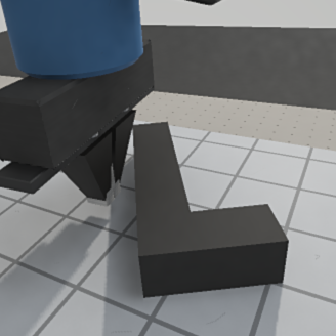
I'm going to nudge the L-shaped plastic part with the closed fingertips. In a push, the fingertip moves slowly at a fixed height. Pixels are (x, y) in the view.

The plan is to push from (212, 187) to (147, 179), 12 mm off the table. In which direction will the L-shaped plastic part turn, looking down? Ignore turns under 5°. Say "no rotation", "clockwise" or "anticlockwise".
anticlockwise

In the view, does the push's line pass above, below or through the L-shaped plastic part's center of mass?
Above it

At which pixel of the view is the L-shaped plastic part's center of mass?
(172, 198)

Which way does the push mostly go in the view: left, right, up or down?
left
